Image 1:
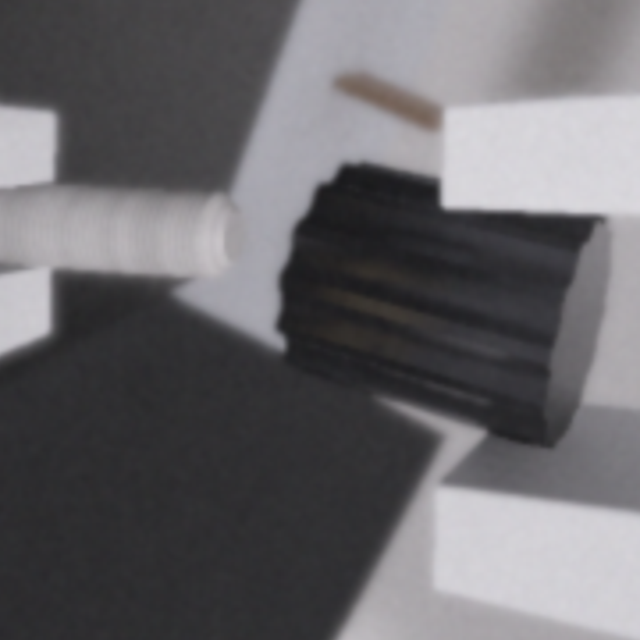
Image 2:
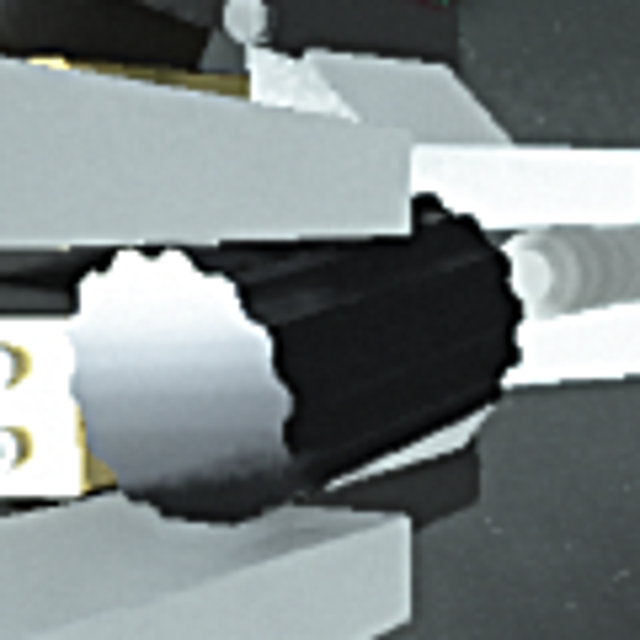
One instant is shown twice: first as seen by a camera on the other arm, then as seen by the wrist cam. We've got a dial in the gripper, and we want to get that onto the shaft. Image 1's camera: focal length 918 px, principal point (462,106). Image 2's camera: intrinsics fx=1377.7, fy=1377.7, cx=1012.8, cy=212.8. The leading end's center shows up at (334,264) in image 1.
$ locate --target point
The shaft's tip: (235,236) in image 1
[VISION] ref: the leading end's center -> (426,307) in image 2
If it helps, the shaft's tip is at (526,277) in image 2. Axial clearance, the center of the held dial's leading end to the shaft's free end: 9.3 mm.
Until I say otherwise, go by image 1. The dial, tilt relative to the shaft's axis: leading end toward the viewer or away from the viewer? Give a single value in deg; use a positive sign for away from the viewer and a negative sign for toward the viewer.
7
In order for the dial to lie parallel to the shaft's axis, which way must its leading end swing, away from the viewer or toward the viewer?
Toward
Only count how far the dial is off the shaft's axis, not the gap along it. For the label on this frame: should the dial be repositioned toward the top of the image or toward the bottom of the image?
Top
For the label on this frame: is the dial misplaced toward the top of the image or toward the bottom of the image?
Bottom
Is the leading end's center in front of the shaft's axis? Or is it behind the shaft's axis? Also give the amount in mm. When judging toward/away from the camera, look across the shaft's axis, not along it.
In front, 1.9 mm
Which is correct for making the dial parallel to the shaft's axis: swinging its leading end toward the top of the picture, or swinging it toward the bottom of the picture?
Down
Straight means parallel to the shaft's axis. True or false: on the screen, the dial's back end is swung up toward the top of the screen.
False
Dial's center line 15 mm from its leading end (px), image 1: (519,315)
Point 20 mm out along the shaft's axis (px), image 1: (477,251)
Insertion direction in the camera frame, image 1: [-0.98, -0.03, 0.21]
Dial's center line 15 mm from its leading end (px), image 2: (243,370)
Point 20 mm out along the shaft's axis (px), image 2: (351,300)
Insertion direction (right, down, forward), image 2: [0.18, -0.03, 0.98]
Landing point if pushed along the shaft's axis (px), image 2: (500,295)
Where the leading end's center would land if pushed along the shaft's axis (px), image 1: (222,257)
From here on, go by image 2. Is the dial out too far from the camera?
Yes
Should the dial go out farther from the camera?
No
